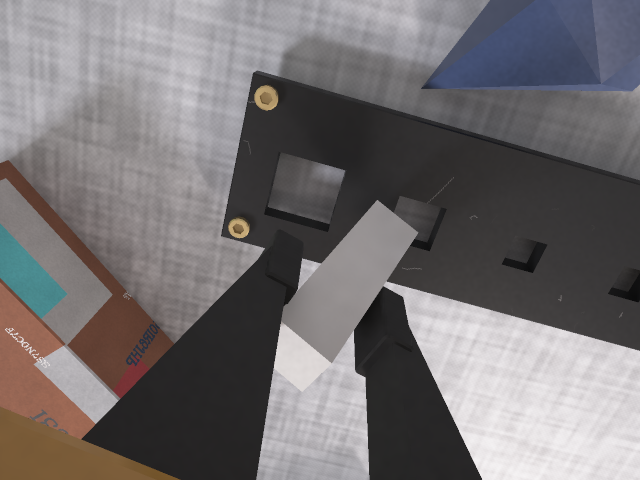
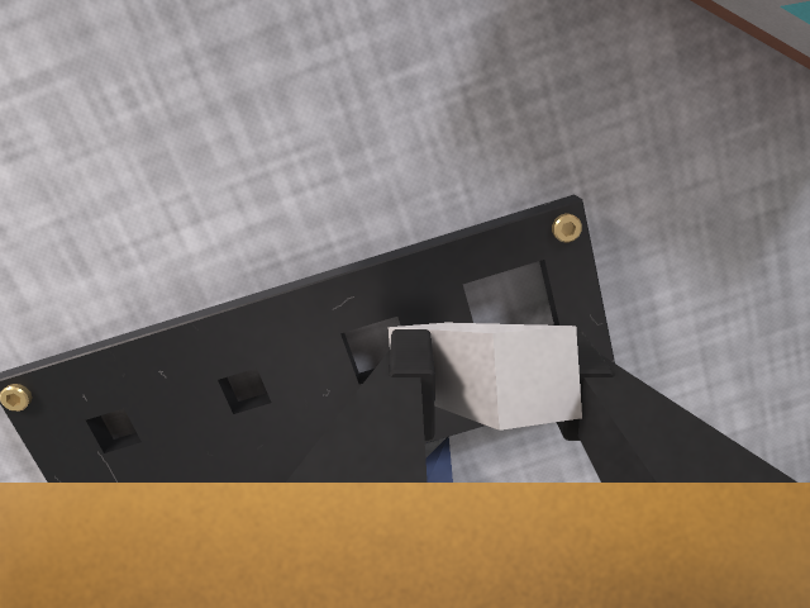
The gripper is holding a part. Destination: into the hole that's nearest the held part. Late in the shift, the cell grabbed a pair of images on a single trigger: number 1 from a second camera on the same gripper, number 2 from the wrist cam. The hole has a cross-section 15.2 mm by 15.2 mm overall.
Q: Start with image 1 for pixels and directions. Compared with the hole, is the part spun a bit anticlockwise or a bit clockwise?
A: clockwise
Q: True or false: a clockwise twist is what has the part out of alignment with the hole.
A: True
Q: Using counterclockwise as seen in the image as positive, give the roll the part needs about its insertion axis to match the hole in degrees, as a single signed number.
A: 16.8
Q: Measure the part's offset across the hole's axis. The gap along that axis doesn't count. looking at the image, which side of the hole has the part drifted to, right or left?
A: left
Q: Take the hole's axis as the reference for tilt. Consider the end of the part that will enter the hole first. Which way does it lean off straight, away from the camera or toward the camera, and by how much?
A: Toward the camera, 3.6°
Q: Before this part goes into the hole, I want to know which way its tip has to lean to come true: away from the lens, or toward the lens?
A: Away from the lens
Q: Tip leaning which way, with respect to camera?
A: Toward the camera.
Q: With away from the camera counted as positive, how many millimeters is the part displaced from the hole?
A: -4.2 mm
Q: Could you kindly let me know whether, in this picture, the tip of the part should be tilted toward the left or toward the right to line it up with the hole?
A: The tip should be tilted toward the left.
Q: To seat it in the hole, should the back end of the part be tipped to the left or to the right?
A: right
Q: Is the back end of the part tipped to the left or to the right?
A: left
